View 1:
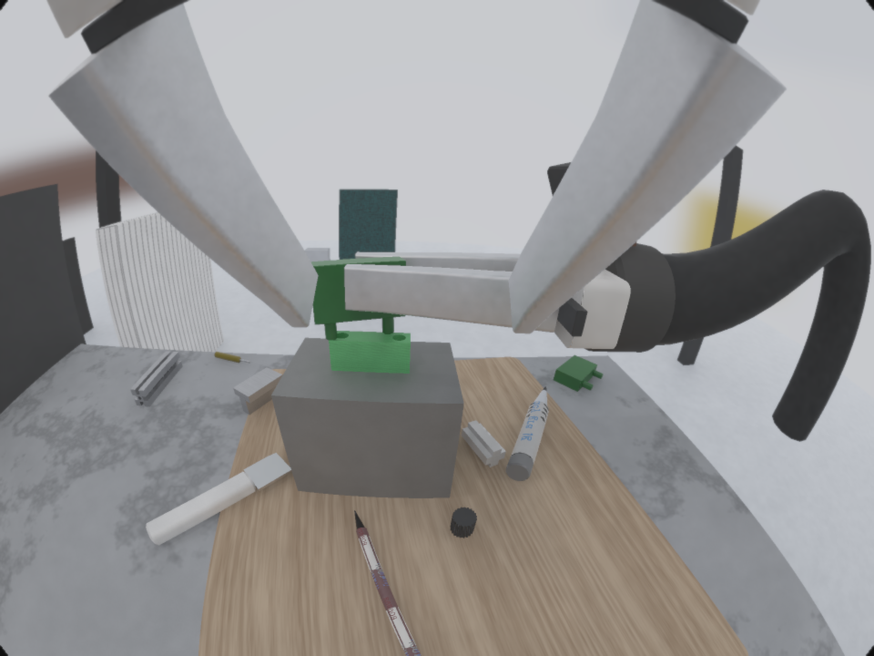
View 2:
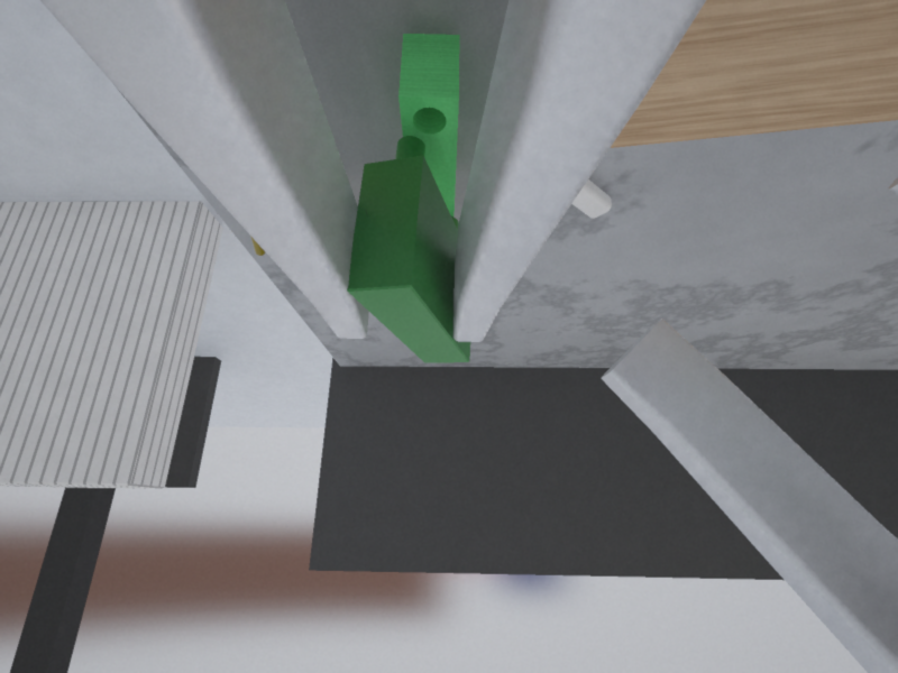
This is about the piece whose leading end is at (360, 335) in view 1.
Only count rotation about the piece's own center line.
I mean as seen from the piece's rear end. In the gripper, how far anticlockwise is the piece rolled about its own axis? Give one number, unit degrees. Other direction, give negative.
17

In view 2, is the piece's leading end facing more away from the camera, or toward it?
Away
